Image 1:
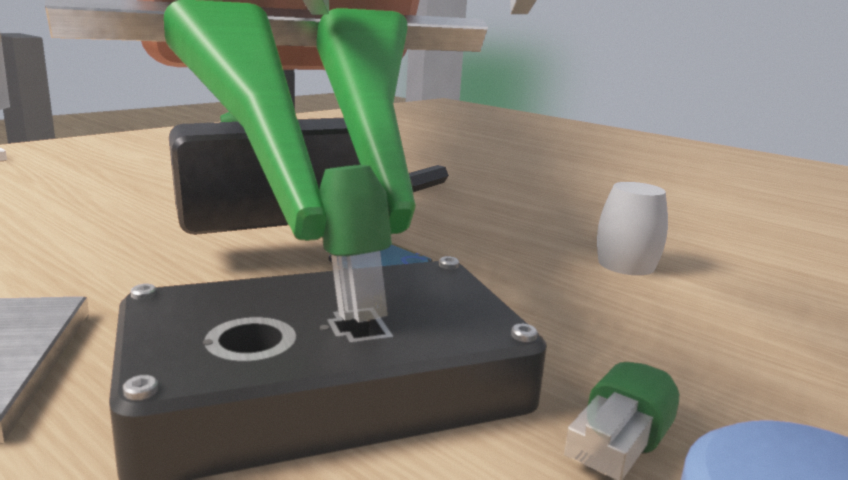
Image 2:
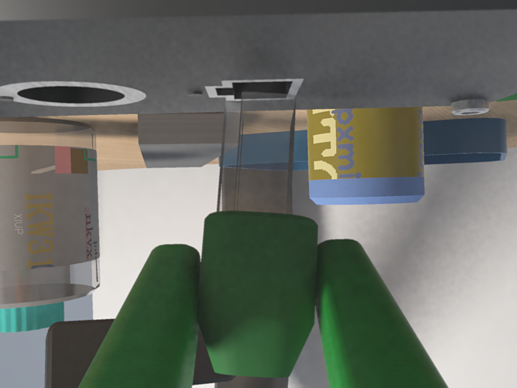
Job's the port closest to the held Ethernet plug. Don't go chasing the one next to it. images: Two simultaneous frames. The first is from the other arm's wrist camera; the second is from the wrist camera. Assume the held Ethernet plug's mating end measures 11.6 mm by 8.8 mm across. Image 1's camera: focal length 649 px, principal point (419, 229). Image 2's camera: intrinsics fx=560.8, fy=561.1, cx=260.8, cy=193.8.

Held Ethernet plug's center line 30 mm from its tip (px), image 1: (349, 181)
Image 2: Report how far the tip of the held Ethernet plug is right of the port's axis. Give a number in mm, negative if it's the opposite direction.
1
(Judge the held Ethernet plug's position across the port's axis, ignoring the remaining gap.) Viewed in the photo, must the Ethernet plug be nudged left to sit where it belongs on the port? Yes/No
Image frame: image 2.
Yes
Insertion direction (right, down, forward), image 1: [-0.06, 0.94, 0.33]
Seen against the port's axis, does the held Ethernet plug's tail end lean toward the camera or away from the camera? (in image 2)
Toward
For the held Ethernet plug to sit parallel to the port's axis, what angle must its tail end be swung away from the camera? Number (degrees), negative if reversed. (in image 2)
13
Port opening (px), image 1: (362, 324)
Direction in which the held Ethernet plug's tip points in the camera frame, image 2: [0.06, -0.98, 0.21]
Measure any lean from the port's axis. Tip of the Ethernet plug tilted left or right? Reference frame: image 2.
Right
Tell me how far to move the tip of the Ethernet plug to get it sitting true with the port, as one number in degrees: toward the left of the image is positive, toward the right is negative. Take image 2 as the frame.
5°
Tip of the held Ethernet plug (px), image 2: (267, 109)
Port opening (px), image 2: (261, 90)
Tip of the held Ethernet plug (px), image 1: (365, 313)
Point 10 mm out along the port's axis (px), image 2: (263, 167)
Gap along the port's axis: 2 mm
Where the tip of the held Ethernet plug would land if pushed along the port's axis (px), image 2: (267, 90)
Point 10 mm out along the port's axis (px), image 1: (363, 283)
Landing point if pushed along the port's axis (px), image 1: (365, 323)
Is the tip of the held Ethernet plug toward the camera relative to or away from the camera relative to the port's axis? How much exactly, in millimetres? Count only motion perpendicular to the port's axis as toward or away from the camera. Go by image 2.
0 mm
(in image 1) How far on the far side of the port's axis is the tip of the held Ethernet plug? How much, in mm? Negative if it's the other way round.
0
